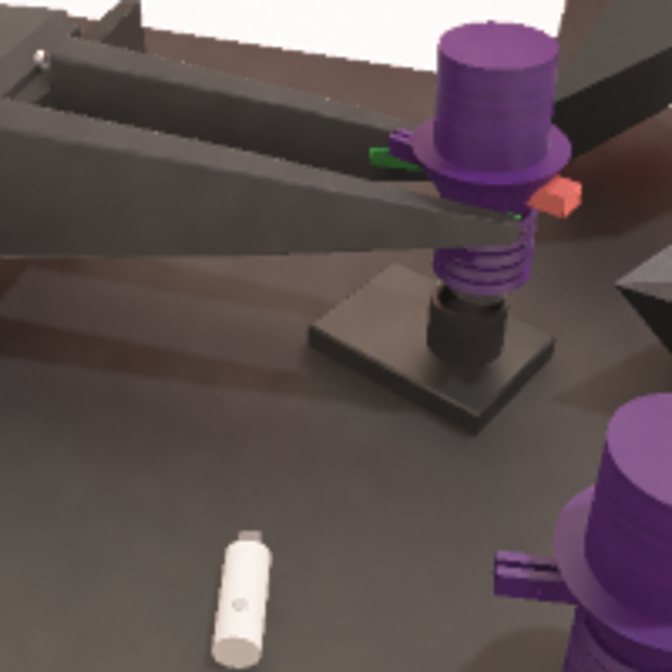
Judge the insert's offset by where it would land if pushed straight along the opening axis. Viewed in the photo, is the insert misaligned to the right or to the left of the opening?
Right
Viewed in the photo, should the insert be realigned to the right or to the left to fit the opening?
Left
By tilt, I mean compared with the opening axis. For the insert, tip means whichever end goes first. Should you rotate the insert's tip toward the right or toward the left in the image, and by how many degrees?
Toward the left, 2.3°
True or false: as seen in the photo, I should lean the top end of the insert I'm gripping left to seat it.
False
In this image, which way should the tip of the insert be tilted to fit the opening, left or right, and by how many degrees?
Left, 2.3 degrees
